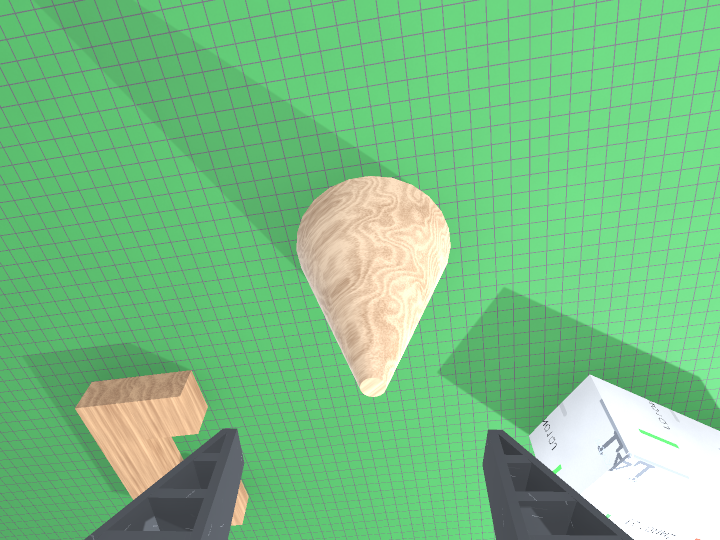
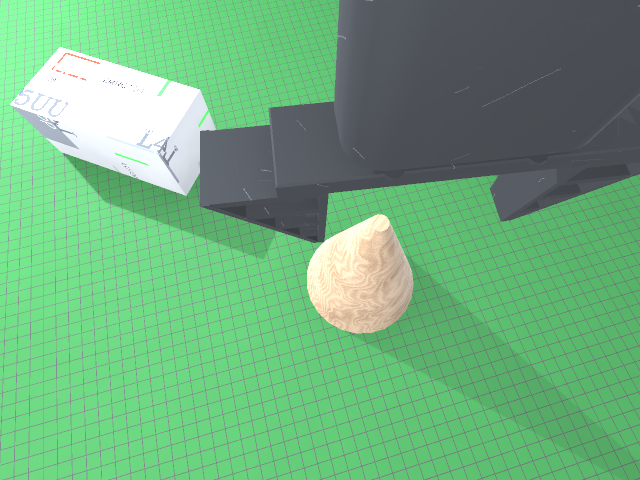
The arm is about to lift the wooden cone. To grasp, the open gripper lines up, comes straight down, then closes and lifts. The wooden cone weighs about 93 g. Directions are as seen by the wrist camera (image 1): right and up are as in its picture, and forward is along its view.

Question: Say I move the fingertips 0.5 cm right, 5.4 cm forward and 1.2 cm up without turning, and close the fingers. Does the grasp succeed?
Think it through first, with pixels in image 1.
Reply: Open fingertips: [287, 365] and [462, 365]
Their height above the table: 7.8 cm
Way in: clear.
The fingers overlap it by 1.6 cm from their tips.
Width at the pads: 1.9 cm
Once gripped, the pads press on it about 20° from head-on.
Weight: about 93 g
Center of mass: [373, 278], 0.4 cm horizontally from the middle of where it's gripped
The pads can hold that.
Answer: Yes
